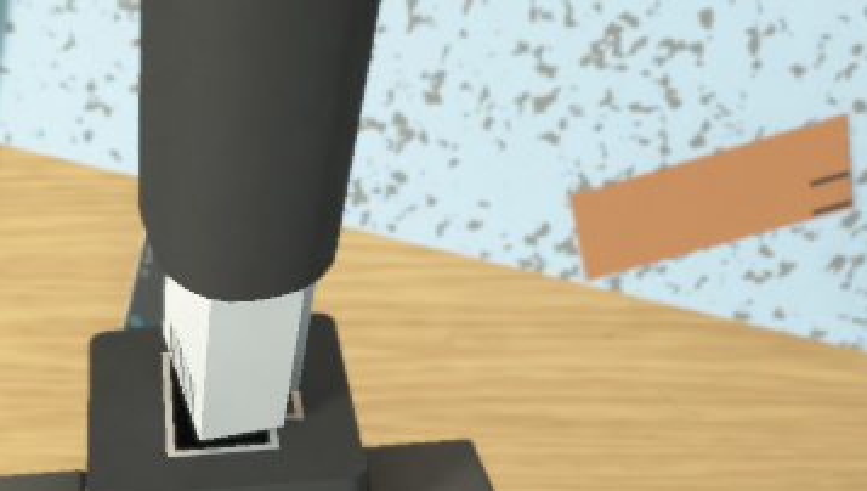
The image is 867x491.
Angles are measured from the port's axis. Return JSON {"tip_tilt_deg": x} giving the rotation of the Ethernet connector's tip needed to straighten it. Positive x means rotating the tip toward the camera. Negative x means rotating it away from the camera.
{"tip_tilt_deg": 9}
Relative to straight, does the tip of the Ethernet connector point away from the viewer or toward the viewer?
away
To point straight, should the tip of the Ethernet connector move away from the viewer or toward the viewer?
toward
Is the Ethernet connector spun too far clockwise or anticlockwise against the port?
anticlockwise
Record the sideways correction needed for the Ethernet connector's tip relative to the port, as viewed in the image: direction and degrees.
Right, 6°
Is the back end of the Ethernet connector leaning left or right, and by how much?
Right, 6°
